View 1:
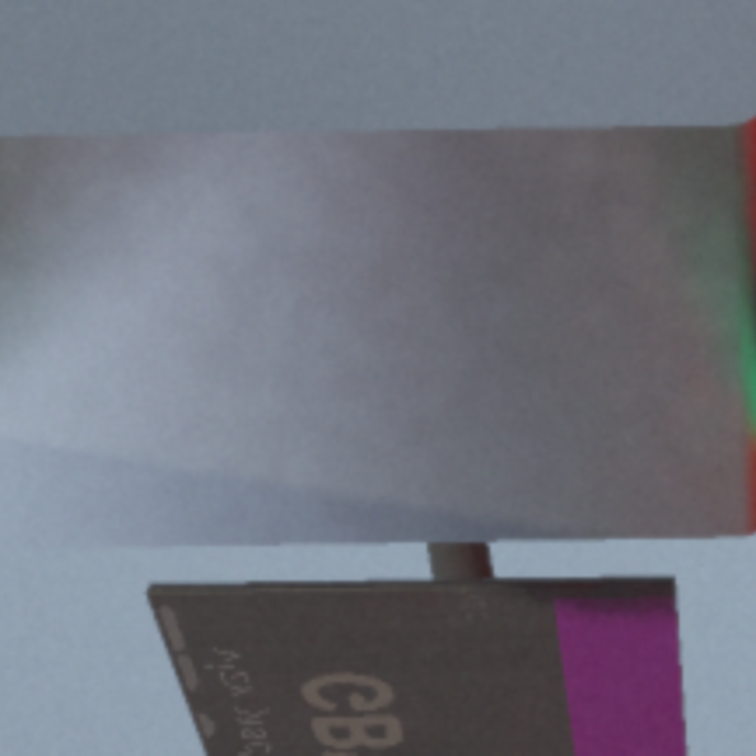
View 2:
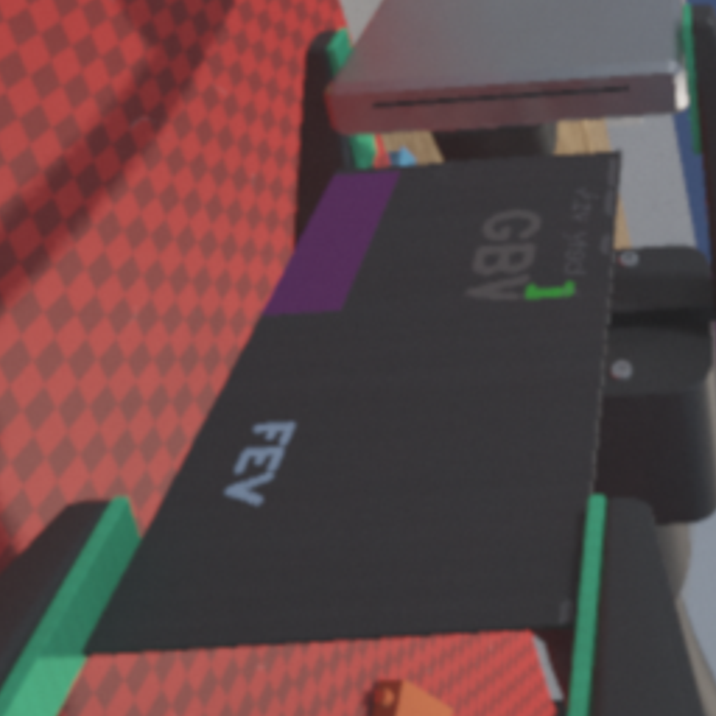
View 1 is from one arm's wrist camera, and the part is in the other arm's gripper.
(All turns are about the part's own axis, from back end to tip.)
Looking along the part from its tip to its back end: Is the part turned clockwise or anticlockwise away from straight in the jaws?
Clockwise

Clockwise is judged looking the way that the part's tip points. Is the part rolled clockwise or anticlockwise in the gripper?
Anticlockwise

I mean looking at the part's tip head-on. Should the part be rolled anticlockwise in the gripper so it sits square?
Yes
